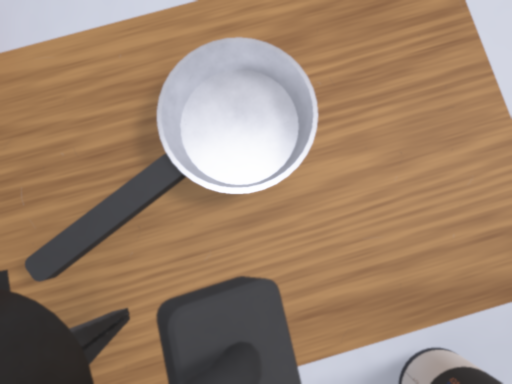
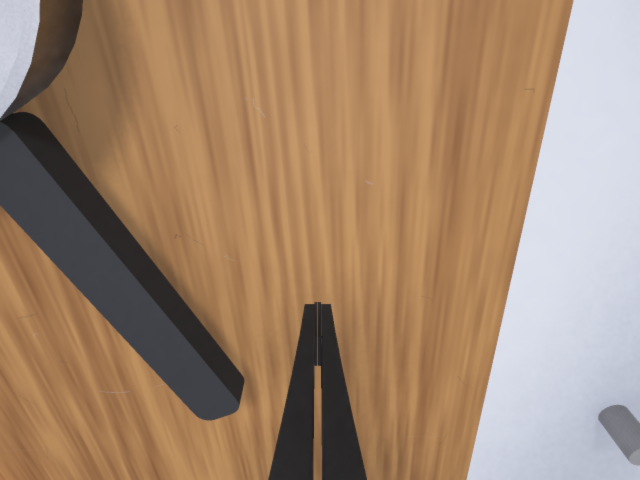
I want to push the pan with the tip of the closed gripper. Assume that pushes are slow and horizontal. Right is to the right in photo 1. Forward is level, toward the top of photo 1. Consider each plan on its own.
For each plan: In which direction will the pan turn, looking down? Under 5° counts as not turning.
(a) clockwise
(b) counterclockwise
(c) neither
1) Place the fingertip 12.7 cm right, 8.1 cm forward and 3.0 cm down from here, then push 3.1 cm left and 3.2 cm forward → c
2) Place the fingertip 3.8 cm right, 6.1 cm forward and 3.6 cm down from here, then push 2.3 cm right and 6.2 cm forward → c
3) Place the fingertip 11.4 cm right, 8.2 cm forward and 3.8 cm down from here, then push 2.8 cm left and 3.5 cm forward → c
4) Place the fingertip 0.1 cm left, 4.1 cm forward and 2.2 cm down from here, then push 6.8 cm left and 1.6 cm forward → a
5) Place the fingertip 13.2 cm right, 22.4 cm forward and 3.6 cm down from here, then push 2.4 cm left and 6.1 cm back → a
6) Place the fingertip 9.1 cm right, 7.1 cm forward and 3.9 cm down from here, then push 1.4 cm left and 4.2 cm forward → c
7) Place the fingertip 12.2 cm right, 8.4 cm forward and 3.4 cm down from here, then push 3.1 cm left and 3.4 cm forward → c
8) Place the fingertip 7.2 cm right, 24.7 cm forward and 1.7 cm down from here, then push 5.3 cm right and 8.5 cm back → a
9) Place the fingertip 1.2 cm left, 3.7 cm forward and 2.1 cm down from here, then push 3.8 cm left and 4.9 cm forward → a
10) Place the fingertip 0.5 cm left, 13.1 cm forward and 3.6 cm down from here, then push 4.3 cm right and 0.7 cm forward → c
